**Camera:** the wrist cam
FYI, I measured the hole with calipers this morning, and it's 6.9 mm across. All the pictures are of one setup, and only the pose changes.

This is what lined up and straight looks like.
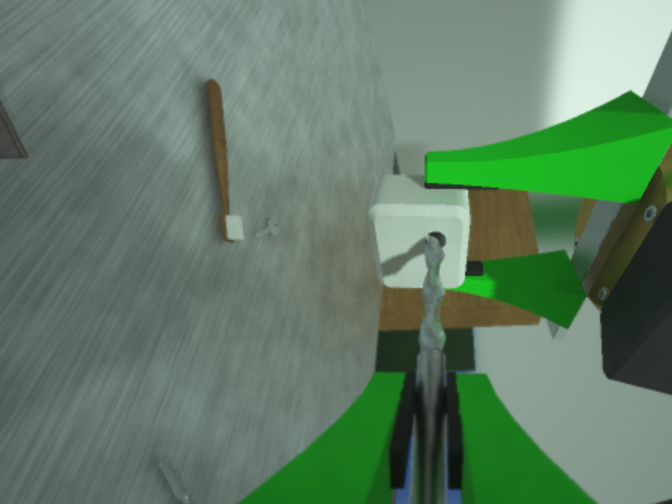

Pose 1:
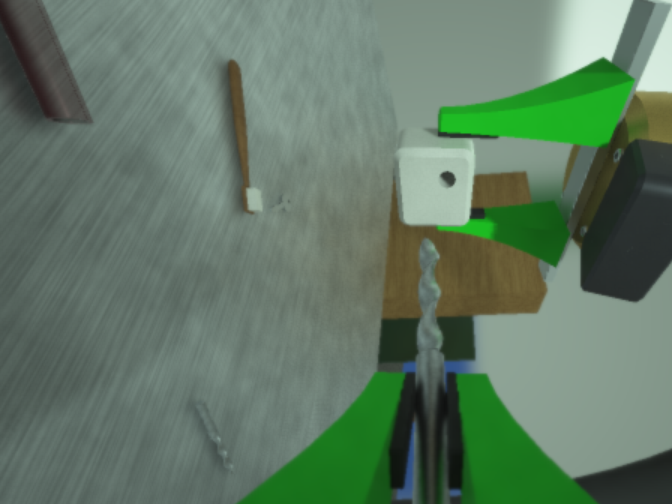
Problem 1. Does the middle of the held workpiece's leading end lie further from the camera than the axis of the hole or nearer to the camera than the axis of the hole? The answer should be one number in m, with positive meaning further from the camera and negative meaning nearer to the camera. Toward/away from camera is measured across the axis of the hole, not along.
0.0003

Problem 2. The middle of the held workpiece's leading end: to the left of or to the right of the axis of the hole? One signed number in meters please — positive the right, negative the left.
-0.0058
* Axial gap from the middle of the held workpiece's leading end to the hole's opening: 0.0417 m

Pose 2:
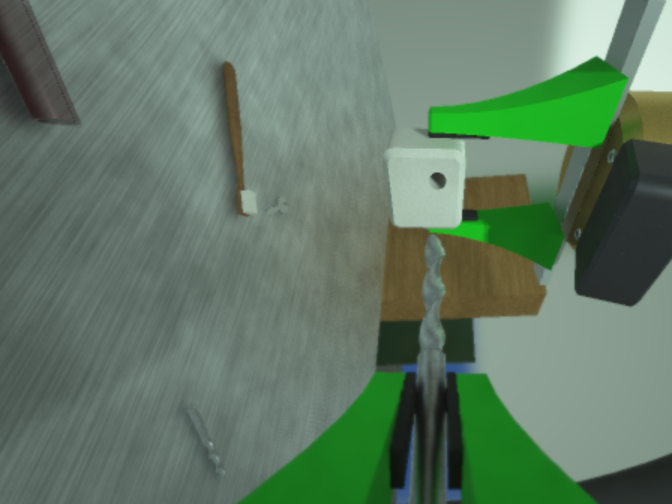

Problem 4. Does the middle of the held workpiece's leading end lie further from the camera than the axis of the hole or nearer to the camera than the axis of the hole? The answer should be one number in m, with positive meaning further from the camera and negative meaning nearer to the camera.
0.0001

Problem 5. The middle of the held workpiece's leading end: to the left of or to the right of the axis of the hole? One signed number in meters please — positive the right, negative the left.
0.0000
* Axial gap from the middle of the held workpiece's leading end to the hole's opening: 0.0382 m

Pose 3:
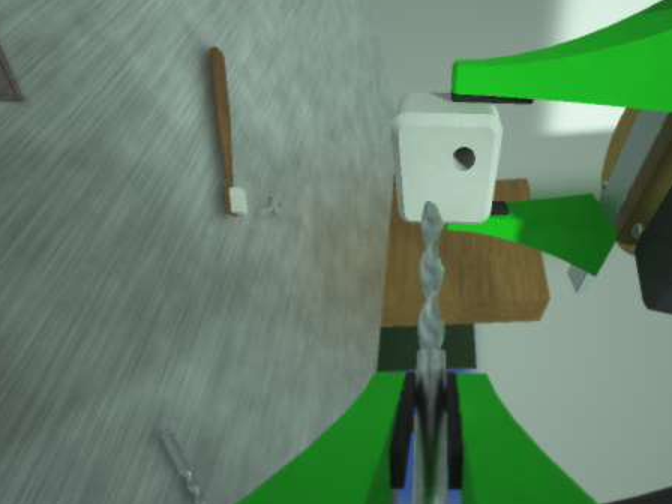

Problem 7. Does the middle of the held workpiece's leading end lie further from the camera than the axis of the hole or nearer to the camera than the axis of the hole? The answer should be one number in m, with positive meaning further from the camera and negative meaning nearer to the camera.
0.0068

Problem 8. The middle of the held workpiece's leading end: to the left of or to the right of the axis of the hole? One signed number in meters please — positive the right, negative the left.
-0.0091
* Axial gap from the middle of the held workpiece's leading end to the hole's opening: 0.0151 m
